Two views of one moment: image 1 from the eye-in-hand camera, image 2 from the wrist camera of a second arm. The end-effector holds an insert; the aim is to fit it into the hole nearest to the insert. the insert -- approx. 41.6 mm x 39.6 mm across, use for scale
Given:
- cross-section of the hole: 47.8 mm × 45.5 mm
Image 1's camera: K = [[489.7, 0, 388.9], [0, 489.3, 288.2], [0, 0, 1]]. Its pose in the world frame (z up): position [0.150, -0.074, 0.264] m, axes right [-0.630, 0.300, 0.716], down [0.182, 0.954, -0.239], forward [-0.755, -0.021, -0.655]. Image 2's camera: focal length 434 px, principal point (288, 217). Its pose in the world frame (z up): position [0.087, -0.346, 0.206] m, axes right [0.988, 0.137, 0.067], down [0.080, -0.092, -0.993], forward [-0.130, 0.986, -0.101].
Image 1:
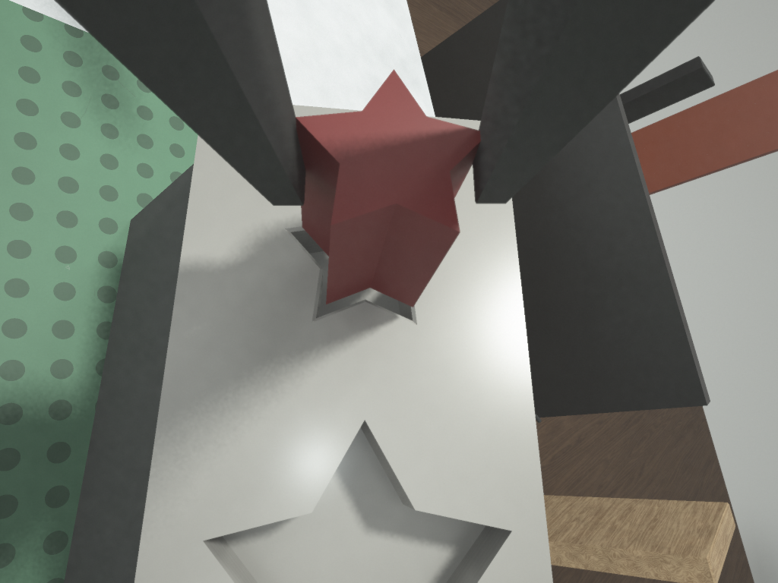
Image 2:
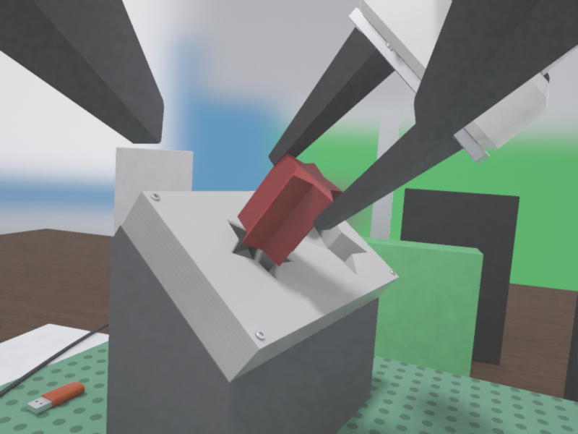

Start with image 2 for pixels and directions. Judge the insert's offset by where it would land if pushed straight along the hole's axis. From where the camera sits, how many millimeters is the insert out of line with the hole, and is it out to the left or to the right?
1 mm, to the left
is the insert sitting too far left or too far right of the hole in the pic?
too far left
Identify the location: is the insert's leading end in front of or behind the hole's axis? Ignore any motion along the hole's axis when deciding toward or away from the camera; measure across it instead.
Behind
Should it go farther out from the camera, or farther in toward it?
Farther in toward the camera, 1 mm.
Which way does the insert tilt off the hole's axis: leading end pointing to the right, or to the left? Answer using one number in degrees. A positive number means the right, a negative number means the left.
0
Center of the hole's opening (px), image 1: (365, 256)
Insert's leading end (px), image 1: (370, 250)
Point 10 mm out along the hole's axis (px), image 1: (368, 243)
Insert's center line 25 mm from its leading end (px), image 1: (380, 211)
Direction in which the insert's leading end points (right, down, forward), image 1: [-0.14, 0.33, 0.93]
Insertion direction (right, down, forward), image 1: [-0.14, 0.33, 0.93]
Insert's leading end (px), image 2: (264, 239)
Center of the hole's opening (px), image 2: (259, 247)
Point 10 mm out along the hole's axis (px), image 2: (268, 235)
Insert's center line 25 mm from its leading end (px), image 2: (287, 209)
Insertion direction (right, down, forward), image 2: [-0.57, 0.72, 0.40]
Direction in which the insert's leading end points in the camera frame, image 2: [-0.57, 0.72, 0.40]
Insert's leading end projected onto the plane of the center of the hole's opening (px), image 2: (259, 246)
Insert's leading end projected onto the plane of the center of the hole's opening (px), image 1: (368, 258)
